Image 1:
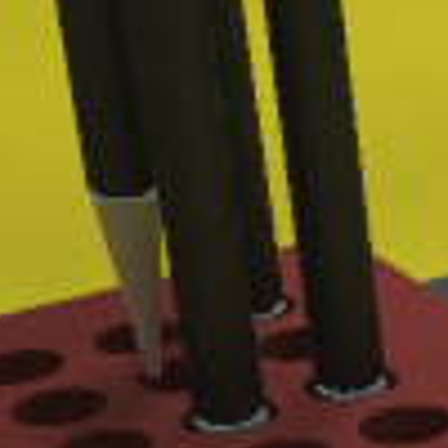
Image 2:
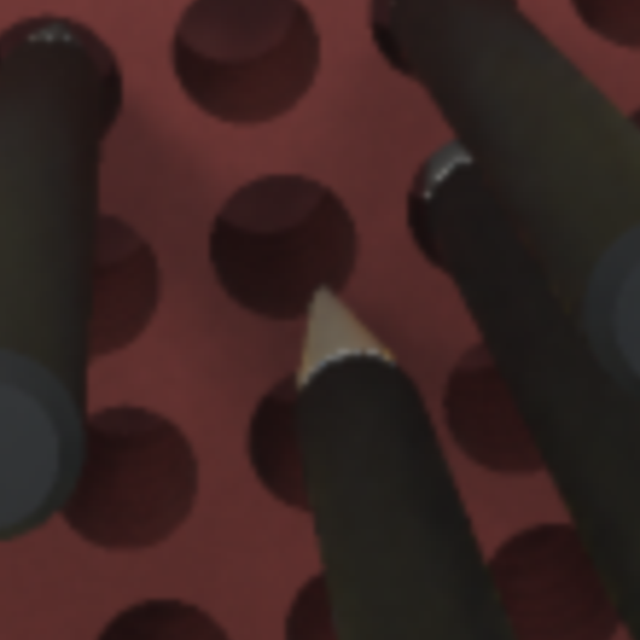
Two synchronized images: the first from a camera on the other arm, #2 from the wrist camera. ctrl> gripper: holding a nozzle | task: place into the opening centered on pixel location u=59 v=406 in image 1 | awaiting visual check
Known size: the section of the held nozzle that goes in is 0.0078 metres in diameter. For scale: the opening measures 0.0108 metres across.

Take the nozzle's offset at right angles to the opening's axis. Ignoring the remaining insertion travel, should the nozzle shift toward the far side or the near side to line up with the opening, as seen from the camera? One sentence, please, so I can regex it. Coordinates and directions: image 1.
It should shift toward the near side.
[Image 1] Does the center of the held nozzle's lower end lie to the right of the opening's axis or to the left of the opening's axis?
Right
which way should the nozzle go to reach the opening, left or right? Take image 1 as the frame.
left
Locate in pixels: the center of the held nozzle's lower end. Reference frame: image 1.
(155, 373)
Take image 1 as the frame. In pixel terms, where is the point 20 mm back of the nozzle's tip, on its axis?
(128, 204)
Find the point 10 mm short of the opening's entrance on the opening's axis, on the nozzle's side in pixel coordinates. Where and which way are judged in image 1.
(44, 323)
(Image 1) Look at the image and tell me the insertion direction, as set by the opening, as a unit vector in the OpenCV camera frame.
[0.05, 0.88, 0.46]
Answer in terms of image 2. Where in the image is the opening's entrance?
(321, 440)
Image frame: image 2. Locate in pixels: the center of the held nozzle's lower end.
(324, 299)
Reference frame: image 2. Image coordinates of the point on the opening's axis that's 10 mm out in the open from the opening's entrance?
(334, 498)
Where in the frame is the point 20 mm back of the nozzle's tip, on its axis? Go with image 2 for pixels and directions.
(354, 403)
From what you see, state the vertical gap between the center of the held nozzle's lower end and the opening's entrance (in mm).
1.9
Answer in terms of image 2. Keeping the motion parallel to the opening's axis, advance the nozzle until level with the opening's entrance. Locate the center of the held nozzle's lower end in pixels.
(321, 291)
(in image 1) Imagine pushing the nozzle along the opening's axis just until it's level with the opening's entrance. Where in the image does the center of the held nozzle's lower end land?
(157, 388)
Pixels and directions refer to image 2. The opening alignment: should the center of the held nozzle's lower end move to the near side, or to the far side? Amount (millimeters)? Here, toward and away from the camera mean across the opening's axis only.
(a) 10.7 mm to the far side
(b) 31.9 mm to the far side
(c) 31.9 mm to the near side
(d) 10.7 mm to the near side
a
